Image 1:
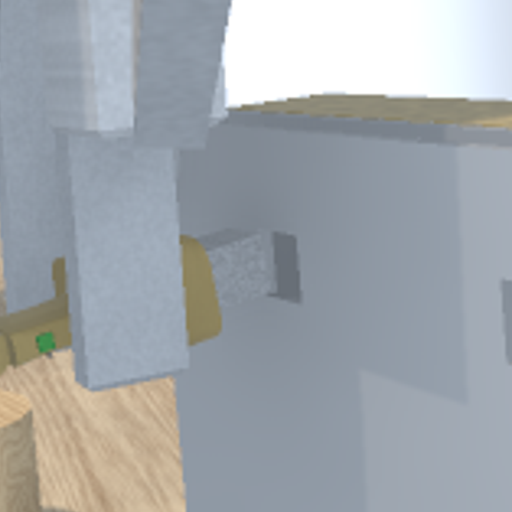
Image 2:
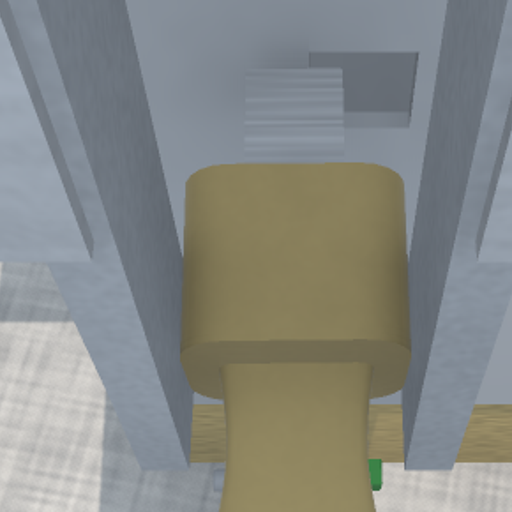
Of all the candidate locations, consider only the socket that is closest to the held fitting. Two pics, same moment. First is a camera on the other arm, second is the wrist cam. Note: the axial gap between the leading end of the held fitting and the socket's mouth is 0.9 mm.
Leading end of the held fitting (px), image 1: (251, 258)
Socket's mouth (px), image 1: (280, 266)
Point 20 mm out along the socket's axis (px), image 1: (136, 294)
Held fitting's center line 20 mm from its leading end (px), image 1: (113, 304)
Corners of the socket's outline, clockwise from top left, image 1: (259, 228), (296, 236), (302, 305), (265, 294)
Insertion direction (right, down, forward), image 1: [0.90, -0.12, 0.41]
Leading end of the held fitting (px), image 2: (295, 97)
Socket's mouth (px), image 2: (361, 92)
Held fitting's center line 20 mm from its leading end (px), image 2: (296, 325)
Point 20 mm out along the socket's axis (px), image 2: (366, 302)
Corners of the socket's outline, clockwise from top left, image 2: (309, 52), (419, 52), (409, 128), (310, 128)
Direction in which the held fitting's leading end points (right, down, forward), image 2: [-0.01, -0.96, 0.28]
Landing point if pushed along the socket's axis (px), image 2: (295, 88)
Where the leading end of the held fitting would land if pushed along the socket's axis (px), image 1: (257, 257)

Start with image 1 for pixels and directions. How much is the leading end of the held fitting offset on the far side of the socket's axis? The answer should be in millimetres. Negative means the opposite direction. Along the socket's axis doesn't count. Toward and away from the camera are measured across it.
5

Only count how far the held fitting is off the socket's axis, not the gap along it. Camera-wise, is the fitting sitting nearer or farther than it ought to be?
farther

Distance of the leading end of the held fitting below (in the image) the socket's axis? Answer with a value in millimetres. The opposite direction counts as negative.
-2

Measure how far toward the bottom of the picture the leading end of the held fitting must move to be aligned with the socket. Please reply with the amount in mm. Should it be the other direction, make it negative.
2

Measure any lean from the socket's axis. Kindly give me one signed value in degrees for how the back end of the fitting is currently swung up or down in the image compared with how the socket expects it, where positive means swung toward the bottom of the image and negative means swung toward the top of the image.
+7°

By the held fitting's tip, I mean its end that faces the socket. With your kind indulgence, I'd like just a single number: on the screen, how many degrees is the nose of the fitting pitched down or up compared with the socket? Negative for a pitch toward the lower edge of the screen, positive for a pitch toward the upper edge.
+7°
